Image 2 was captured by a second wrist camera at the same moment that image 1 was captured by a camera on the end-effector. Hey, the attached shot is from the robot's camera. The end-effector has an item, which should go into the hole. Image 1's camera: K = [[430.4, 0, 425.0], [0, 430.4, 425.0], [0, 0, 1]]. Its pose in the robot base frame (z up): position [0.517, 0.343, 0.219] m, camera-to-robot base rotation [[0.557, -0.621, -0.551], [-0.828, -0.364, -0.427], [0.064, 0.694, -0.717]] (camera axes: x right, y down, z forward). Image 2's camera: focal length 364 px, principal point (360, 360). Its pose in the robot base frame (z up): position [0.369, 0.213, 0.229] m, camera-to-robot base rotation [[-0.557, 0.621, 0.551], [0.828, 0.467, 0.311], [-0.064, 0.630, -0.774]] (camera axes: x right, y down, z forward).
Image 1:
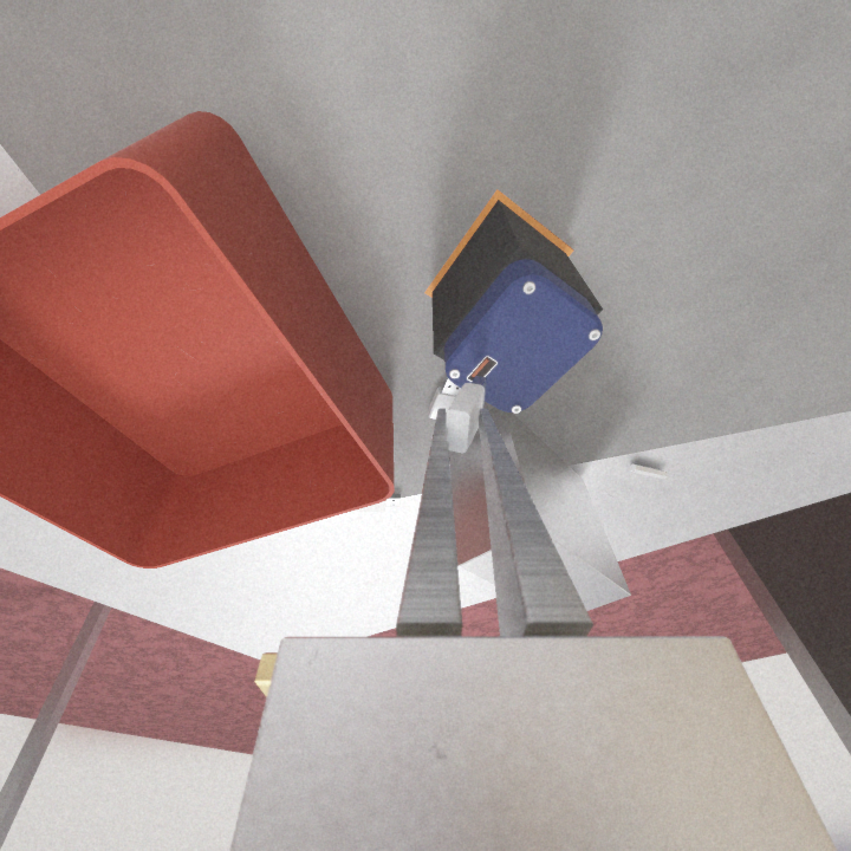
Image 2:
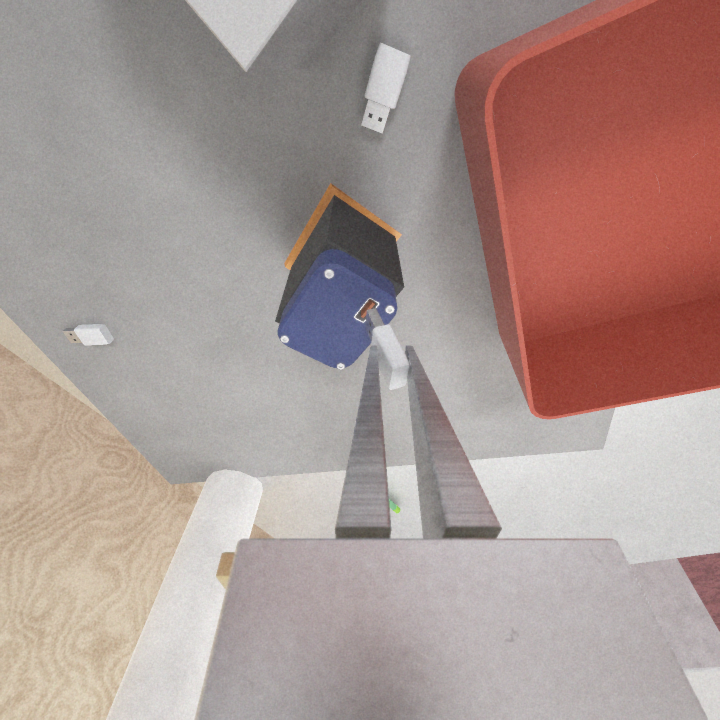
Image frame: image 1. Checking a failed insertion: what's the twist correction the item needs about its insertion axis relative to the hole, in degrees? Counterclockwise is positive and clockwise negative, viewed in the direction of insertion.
-34°

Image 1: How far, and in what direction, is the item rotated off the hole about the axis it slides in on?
34 degrees counterclockwise

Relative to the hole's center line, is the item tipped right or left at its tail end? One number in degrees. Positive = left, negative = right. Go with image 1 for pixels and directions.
16

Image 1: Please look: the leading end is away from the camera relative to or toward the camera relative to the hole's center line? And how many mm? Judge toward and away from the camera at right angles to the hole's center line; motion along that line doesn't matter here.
away, 2 mm

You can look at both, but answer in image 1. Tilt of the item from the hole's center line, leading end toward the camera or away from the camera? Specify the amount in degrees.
away, 16°

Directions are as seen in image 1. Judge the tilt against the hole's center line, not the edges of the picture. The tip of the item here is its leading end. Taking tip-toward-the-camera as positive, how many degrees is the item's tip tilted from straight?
-16 degrees
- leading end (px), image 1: (479, 390)
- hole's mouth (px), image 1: (481, 370)
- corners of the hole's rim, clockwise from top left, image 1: (487, 356), (497, 362), (477, 384), (467, 378)
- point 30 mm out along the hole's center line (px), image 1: (490, 419)
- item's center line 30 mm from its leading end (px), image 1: (459, 426)
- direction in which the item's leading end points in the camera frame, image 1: [0.32, -0.46, 0.82]
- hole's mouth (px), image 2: (366, 310)
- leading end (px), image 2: (370, 318)
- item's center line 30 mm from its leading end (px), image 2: (395, 370)
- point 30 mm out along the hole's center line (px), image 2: (367, 351)
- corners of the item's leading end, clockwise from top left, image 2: (366, 309), (376, 307), (374, 326), (365, 328)
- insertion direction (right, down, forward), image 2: [0.00, -0.66, 0.75]
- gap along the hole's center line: 10 mm
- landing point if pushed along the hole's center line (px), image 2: (369, 305)
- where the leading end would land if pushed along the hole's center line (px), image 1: (477, 375)
